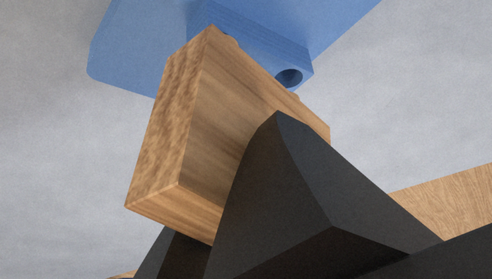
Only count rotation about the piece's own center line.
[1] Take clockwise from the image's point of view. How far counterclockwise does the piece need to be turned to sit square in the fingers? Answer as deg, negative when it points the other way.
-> 12
